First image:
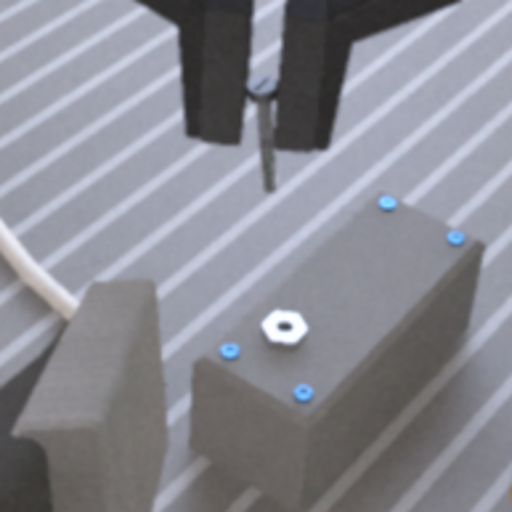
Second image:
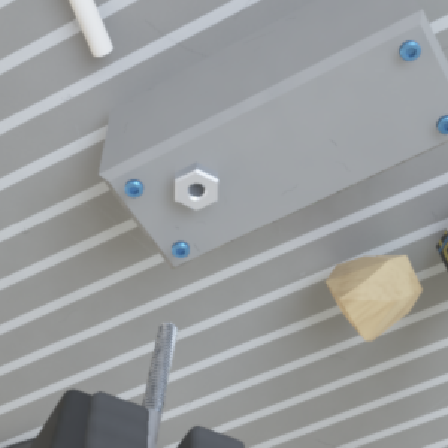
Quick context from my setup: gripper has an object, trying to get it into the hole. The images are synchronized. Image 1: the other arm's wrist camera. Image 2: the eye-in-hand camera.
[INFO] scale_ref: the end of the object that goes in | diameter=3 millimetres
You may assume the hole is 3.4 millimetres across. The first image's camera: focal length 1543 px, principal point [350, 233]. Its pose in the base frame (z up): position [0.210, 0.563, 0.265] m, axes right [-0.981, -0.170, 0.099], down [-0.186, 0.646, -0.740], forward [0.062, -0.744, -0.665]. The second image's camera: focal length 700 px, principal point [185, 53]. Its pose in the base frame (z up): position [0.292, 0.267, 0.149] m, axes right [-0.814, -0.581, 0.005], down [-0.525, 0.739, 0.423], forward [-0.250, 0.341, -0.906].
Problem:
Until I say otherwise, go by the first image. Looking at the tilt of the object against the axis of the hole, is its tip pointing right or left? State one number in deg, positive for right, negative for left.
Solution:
6
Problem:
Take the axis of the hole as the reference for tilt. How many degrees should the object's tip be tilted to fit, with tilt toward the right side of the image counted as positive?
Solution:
-6°
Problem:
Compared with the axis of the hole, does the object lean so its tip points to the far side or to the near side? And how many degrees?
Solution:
6° to the far side
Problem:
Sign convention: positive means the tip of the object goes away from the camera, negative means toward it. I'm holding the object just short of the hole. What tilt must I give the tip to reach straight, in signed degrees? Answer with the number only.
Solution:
-6
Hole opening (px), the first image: [284, 326]
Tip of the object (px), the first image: [270, 188]
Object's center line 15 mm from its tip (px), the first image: [265, 132]
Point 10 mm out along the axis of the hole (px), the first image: [288, 292]
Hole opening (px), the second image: [196, 191]
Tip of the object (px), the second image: [168, 328]
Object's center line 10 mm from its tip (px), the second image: [156, 385]
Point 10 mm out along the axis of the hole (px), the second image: [197, 223]
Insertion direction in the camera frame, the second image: [-0.01, -0.42, 0.91]
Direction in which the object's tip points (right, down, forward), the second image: [0.14, -0.45, 0.88]
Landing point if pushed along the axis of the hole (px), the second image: [171, 182]
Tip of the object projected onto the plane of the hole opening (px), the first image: [258, 325]
